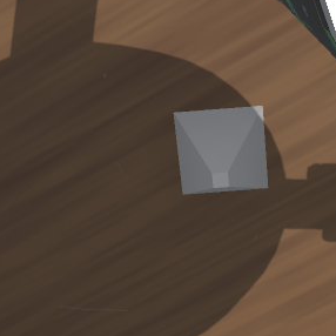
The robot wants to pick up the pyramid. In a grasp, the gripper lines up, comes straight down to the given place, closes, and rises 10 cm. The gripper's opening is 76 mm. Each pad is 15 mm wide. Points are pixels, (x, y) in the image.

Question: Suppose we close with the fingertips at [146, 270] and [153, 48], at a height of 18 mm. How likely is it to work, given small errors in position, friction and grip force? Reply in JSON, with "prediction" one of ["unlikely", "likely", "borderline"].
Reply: {"prediction": "unlikely"}
